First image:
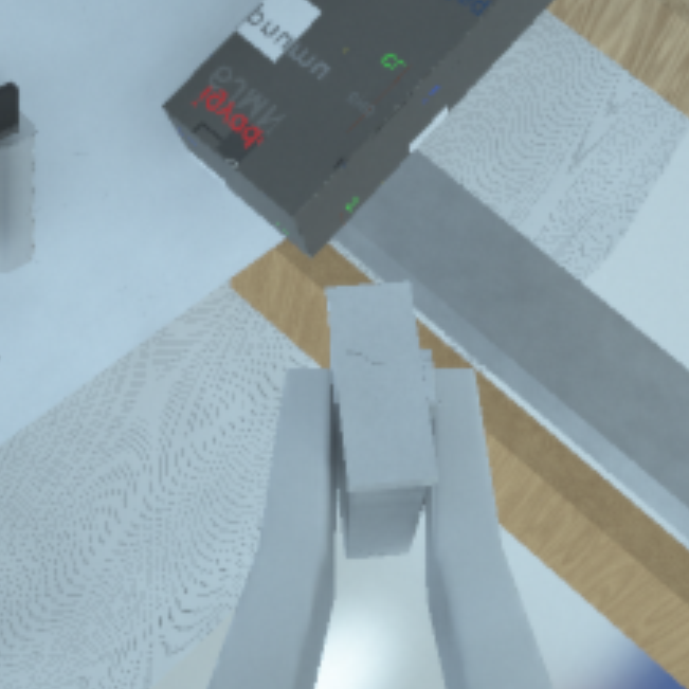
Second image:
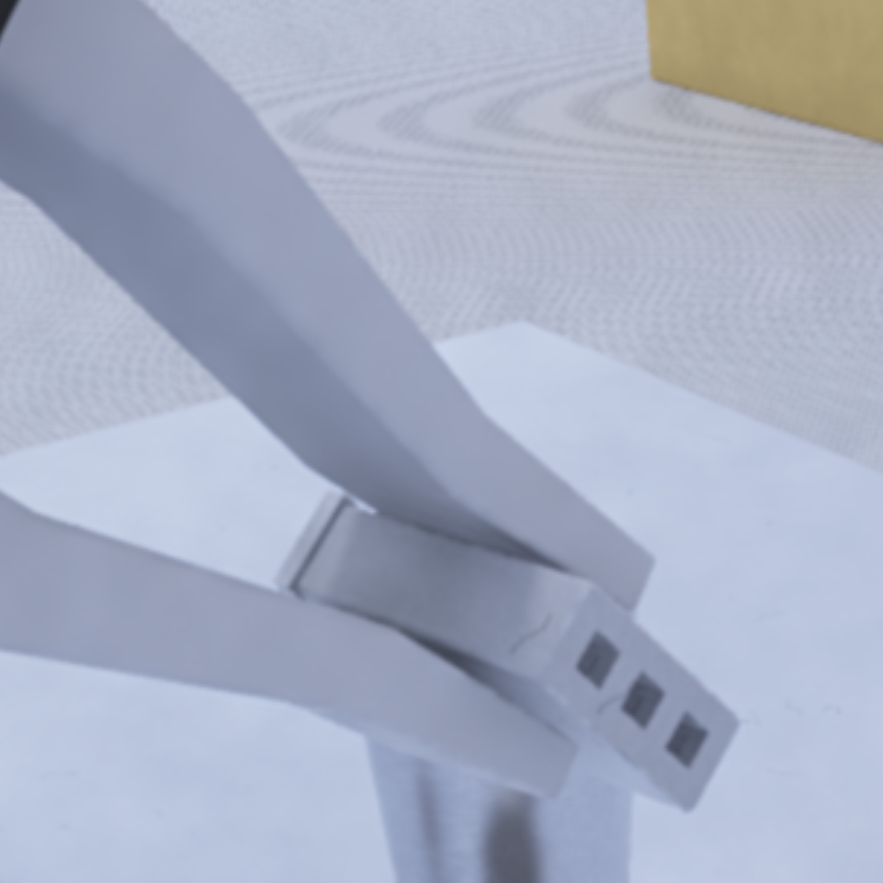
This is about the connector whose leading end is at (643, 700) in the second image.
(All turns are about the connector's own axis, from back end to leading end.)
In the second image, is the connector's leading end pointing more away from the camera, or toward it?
Toward

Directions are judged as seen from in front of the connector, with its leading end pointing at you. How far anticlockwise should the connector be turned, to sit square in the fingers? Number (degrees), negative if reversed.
6.6

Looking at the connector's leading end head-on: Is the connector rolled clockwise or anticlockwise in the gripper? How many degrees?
6.6° clockwise

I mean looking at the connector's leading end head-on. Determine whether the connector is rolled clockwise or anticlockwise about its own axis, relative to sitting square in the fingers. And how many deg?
6.6° clockwise

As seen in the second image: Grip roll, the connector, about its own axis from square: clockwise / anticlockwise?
Clockwise
